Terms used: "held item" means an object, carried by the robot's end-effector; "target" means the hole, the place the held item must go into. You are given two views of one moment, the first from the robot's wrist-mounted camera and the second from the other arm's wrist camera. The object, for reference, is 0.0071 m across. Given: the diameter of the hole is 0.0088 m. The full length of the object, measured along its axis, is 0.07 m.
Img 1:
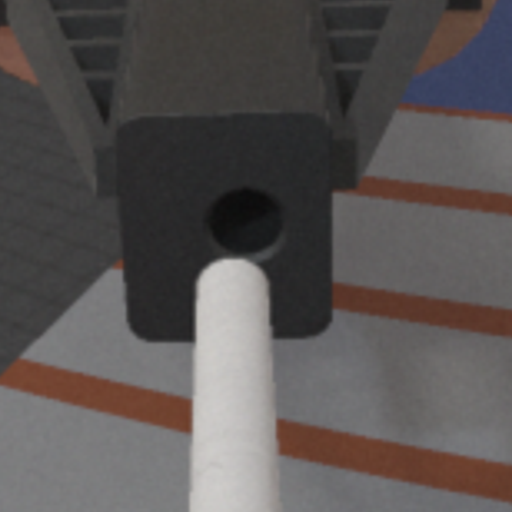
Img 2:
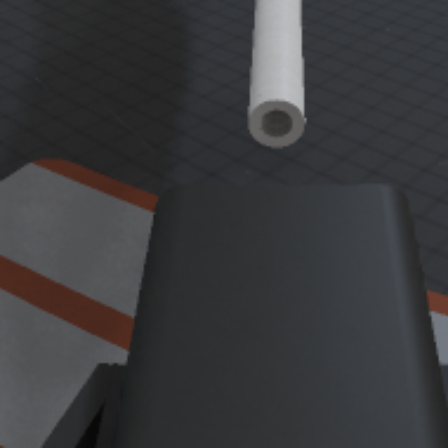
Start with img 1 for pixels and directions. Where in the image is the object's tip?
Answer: (232,289)
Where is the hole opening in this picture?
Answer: (246,225)
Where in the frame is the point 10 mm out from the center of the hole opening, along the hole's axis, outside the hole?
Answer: (247,266)
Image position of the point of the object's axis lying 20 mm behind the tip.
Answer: (233,402)
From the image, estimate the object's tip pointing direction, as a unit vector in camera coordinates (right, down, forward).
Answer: [0.01, -0.33, 0.95]
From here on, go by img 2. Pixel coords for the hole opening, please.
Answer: (260,294)
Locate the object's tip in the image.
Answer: (276,123)
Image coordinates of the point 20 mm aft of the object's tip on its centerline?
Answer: (277,50)
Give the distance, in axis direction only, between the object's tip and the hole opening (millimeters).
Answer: 25
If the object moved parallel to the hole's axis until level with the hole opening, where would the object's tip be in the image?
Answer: (275,252)
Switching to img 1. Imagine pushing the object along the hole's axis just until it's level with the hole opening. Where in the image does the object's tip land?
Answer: (231,181)
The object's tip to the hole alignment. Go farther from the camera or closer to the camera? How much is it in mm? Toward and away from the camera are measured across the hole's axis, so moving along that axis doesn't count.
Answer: 6 mm farther
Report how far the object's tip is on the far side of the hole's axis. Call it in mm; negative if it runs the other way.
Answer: -6
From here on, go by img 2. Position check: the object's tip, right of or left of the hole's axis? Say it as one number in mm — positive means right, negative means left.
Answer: 1
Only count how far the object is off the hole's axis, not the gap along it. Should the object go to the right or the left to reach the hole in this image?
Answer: The left
